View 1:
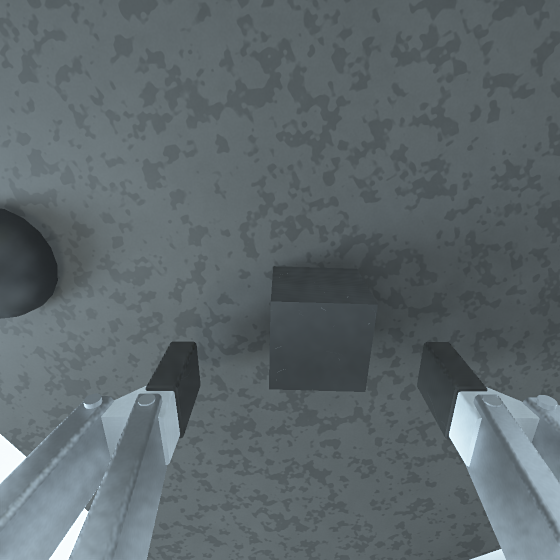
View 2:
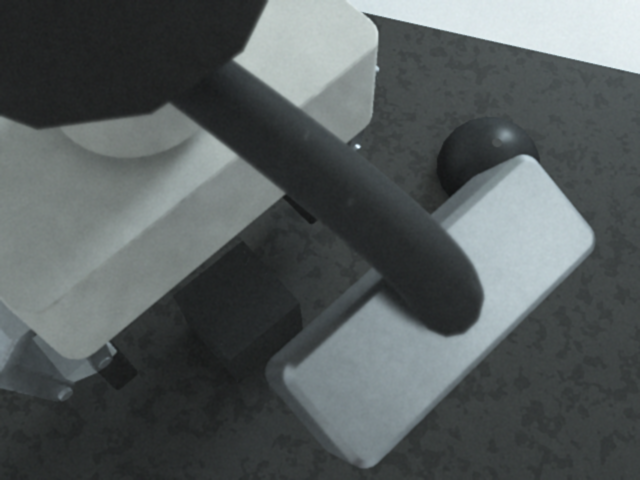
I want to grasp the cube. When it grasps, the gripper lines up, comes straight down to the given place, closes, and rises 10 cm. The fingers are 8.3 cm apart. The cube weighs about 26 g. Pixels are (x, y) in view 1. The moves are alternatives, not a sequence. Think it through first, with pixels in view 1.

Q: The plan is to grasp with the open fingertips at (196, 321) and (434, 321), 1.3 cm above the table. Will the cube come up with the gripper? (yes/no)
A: Way in: clear.
The fingers overlap it by 1.7 cm from their tips.
Width at the pads: 3.0 cm
Once gripped, the pads press on it head-on.
Weight: about 26 g
Center of mass: (316, 324), 0.0 cm horizontally from the middle of where it's gripped
The pads can hold that.
Answer: yes

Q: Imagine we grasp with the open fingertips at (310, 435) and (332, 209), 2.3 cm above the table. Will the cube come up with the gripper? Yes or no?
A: Way in: clear.
The fingers overlap it by 0.8 cm from their tips.
Width at the pads: 3.0 cm
Once gripped, the pads press on it head-on.
Weight: about 26 g
Center of mass: (316, 324), 0.1 cm horizontally from the middle of where it's gripped
The pads can hold that.
Answer: Yes

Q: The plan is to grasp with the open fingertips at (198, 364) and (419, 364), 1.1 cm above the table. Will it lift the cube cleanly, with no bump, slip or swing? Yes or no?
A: Way in: clear.
The fingers overlap it by 2.0 cm from their tips.
Width at the pads: 3.0 cm
Once gripped, the pads press on it head-on.
Weight: about 26 g
Center of mass: (316, 324), 1.5 cm horizontally from the middle of where it's gripped
The pads can hold that.
Answer: Yes

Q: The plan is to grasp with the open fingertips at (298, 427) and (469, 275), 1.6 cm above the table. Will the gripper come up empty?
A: Way in: clear.
The fingers overlap it by 1.5 cm from their tips.
They meet a corner or a slope.
That's too steep for friction to hold.
Answer: Yes.

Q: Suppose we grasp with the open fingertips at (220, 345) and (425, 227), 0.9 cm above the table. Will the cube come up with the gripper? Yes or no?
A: Way in: clear.
The fingers overlap it by 2.2 cm from their tips.
Width at the pads: 3.9 cm
Once gripped, the pads press on it about 15° from head-on.
Weight: about 26 g
Center of mass: (316, 324), 0.8 cm horizontally from the middle of where it's gripped
The pads can hold that.
Answer: Yes
